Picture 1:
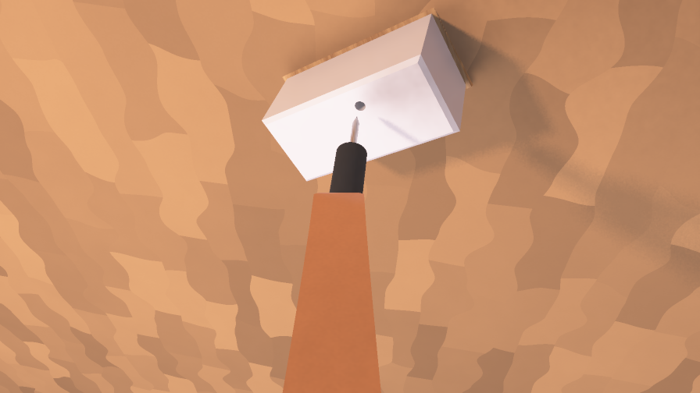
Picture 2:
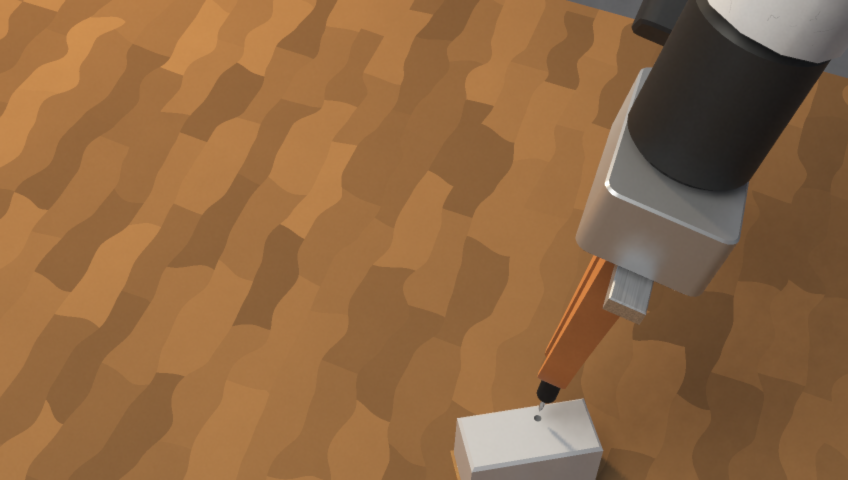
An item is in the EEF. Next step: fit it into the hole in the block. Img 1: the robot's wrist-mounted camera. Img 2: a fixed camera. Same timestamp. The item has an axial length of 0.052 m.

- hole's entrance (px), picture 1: (360, 106)
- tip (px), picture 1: (356, 116)
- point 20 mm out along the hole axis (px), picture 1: (345, 145)
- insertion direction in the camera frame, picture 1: [0.22, -0.66, 0.72]
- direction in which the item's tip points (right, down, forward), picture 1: [0.10, -0.74, 0.66]
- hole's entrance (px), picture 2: (537, 418)
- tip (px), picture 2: (539, 411)
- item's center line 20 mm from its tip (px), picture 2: (548, 389)
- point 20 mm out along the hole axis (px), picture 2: (542, 390)
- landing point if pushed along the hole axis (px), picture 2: (537, 418)
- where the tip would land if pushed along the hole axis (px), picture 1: (360, 106)
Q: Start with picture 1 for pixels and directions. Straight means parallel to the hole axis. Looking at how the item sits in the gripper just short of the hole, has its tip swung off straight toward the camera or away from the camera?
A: Its tip has swung 4° toward the camera.
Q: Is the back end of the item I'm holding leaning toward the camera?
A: No.
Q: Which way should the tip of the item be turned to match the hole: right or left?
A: Right
